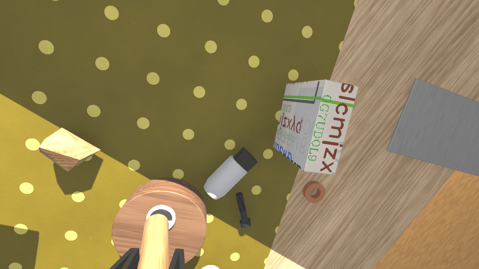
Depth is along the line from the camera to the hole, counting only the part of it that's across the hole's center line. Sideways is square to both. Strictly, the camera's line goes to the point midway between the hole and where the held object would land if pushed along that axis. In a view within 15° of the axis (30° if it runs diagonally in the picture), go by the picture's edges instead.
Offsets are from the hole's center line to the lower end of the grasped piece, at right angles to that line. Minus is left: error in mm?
-2 mm

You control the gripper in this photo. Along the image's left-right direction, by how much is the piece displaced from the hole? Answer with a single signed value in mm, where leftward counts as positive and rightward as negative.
+2 mm

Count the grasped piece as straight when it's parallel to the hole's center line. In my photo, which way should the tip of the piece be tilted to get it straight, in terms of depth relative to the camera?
Toward the camera

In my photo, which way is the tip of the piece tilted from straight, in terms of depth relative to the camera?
Away from the camera

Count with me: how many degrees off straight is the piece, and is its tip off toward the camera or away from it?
5.7 degrees, away from the camera.

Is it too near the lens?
Yes

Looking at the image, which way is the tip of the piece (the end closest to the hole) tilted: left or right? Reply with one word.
left
